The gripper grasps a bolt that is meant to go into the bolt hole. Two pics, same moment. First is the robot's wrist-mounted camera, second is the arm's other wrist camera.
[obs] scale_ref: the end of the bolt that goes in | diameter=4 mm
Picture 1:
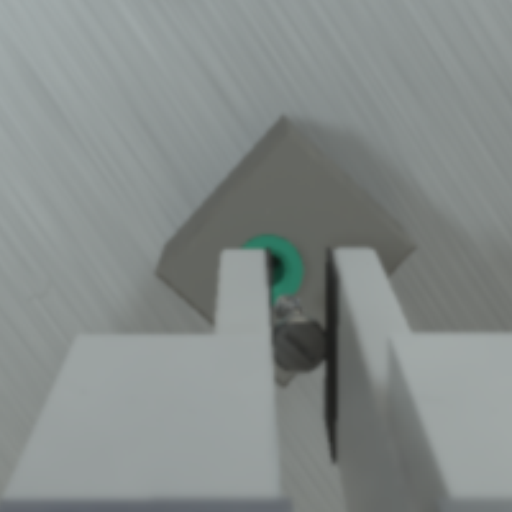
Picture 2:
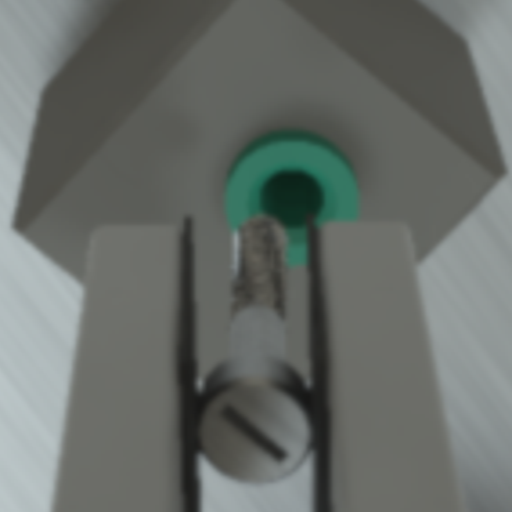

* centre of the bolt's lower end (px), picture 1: x=287, y=306
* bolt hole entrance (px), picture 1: x=268, y=271
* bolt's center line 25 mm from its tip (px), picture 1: x=299, y=345
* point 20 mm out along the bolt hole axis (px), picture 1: x=270, y=295
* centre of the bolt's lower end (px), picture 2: x=261, y=238
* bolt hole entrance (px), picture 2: x=292, y=204
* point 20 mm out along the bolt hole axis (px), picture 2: x=301, y=331
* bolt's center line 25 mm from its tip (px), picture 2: x=254, y=425
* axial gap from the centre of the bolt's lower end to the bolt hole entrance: 12.1 mm
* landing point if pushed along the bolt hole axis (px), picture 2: x=258, y=168
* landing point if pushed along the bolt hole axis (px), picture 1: x=285, y=291
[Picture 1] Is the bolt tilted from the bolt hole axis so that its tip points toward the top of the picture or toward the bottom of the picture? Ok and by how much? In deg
0 degrees
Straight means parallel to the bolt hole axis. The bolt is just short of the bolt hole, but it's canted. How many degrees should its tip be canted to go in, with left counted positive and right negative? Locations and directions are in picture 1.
-2°
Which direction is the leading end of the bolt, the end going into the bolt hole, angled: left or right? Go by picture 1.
left
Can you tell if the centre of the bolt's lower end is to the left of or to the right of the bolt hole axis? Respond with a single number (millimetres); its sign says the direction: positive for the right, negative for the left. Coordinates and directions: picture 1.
2.7
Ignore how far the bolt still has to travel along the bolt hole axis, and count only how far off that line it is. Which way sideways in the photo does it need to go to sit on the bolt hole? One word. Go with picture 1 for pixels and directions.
left
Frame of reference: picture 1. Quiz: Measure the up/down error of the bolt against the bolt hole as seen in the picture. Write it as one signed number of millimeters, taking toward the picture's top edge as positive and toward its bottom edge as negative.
-3.2 mm
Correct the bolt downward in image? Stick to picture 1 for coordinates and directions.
No
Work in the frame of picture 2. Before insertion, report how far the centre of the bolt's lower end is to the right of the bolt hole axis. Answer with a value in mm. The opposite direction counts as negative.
-2.6
